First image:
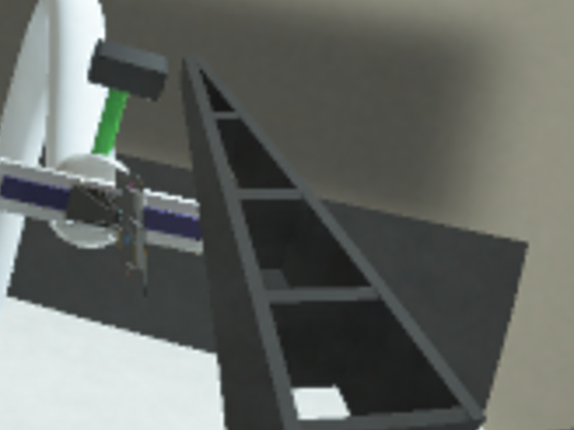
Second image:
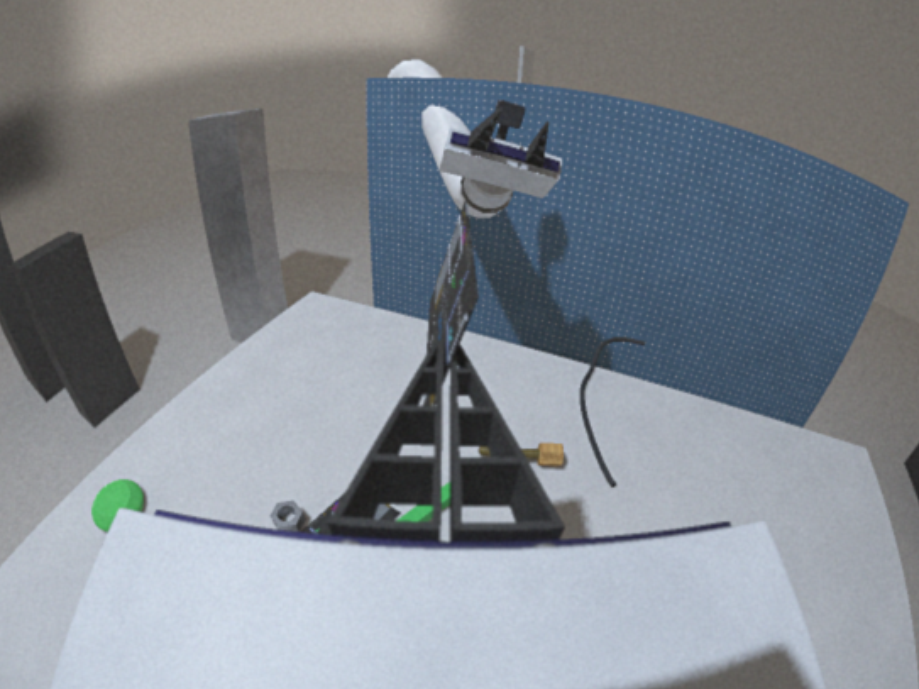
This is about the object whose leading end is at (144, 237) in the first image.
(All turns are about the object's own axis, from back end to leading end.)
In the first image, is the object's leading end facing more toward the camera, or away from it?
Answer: toward
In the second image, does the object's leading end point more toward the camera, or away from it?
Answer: away
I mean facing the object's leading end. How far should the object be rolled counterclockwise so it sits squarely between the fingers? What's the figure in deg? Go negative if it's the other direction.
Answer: -15
